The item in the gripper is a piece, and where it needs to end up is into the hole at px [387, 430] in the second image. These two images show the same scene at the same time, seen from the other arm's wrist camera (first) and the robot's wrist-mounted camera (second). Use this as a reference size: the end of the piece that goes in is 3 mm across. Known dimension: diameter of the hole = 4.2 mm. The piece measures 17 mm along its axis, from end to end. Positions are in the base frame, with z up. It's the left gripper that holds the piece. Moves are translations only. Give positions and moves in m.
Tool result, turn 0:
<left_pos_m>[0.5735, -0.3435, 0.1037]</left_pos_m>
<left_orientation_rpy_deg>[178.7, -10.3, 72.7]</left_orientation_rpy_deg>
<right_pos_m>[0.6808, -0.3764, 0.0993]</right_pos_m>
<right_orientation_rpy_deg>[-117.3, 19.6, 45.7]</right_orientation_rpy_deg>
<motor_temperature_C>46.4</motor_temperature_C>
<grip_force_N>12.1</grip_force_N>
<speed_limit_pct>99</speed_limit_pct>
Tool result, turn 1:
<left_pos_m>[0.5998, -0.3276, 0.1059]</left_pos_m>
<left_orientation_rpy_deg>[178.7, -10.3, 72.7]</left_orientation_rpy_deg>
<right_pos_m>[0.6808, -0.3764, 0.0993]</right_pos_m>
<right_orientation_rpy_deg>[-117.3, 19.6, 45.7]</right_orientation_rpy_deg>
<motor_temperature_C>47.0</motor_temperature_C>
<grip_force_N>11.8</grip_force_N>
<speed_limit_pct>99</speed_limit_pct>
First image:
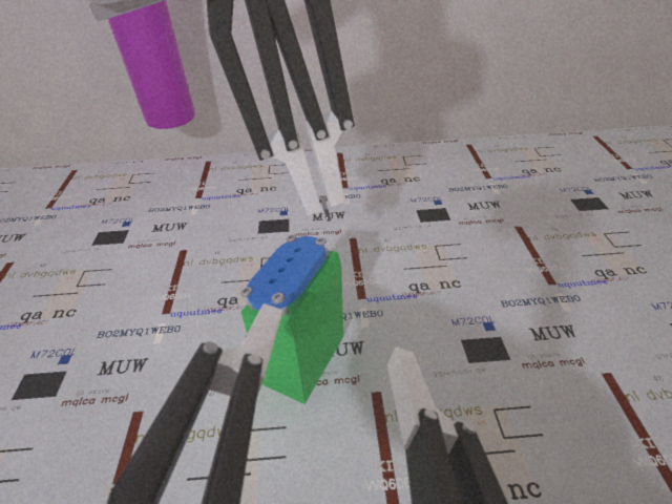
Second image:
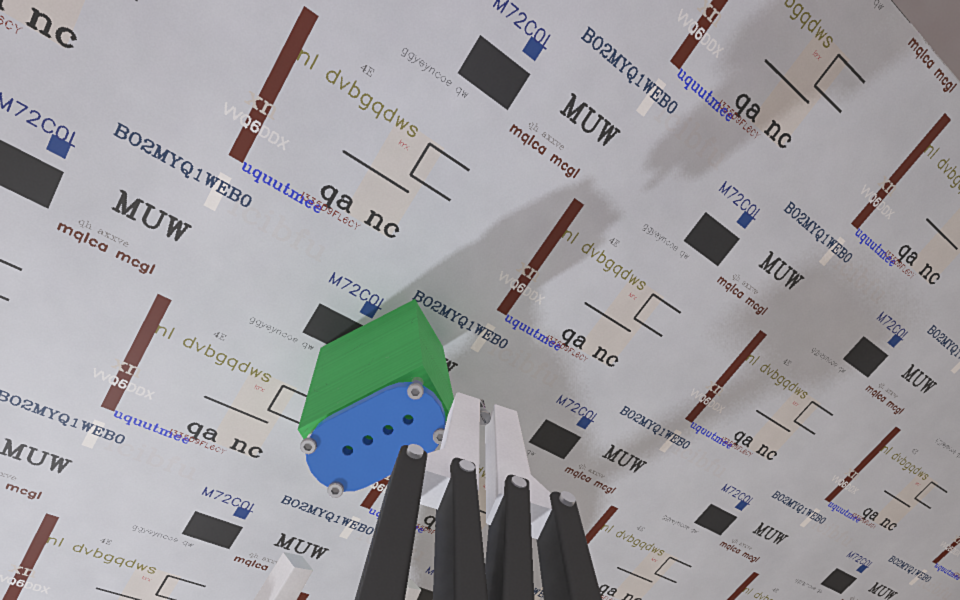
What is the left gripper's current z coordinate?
0.1059
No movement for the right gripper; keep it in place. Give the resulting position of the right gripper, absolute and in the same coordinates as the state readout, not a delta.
[0.6808, -0.3764, 0.0993]
